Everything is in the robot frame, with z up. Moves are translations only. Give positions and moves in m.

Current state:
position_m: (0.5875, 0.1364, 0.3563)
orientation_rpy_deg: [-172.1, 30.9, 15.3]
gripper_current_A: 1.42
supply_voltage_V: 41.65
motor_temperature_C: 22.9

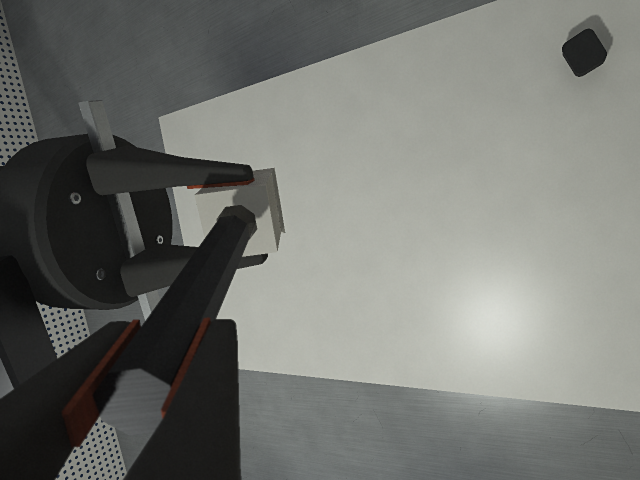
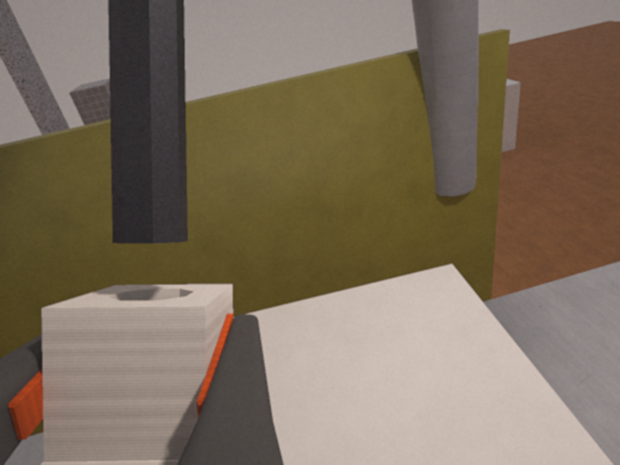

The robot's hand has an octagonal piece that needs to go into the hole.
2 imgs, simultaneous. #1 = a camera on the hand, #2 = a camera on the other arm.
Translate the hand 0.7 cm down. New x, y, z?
(0.5875, 0.1364, 0.3493)
